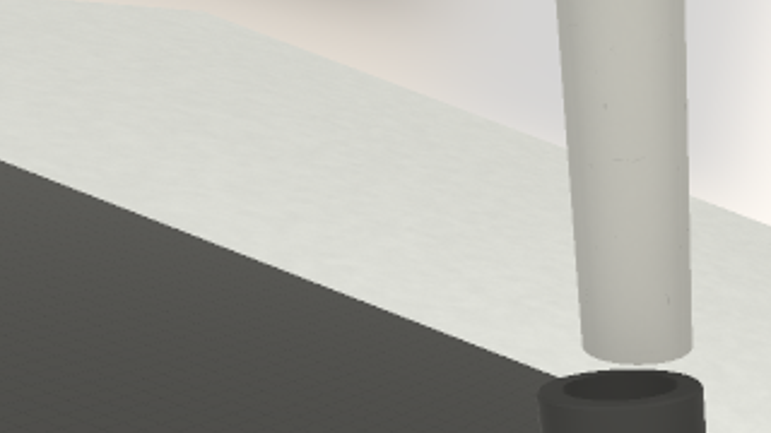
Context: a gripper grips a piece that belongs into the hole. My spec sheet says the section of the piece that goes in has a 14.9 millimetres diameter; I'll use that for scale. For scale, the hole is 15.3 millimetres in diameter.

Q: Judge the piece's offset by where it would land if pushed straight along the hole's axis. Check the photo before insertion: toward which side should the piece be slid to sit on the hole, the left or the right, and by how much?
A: The left, 2.7 mm
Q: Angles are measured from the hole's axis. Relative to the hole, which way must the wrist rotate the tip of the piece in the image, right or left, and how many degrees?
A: Right, 2 degrees
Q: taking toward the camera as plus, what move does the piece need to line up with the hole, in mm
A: +5.8 mm
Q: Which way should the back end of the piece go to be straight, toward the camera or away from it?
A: Away from the camera, by 9°.
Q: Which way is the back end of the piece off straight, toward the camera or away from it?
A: Toward the camera, by 9°.
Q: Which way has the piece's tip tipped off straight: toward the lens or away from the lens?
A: Away from the lens, by 9°.
